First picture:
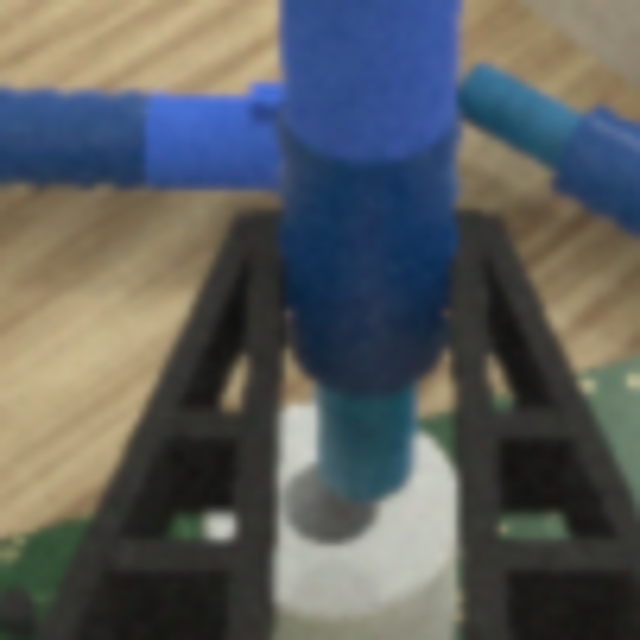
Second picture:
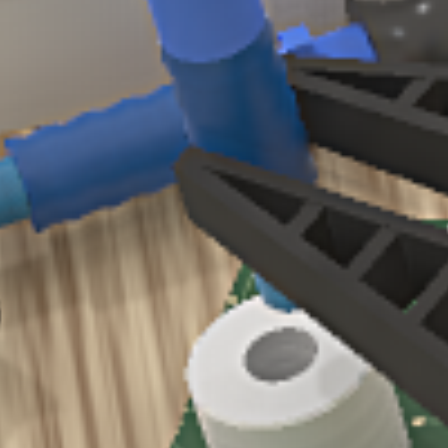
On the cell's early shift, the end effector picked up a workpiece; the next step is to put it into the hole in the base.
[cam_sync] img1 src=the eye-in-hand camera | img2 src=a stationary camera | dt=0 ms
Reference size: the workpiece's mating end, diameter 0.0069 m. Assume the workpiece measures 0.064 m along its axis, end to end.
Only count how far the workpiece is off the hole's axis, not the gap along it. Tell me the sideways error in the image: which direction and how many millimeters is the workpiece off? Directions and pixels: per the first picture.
Right, 2.5 mm
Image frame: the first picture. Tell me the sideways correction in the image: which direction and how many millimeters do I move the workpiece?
Left, 2.5 mm
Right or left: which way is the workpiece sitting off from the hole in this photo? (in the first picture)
right
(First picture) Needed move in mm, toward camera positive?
-2.2 mm
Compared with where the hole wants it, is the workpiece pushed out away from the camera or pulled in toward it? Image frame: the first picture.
Pulled in
